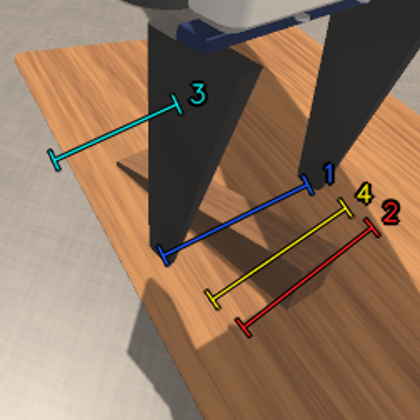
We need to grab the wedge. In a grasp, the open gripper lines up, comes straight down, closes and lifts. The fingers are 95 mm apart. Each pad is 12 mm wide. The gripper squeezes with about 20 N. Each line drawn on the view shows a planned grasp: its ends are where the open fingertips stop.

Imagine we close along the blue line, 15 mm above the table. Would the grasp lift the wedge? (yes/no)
yes
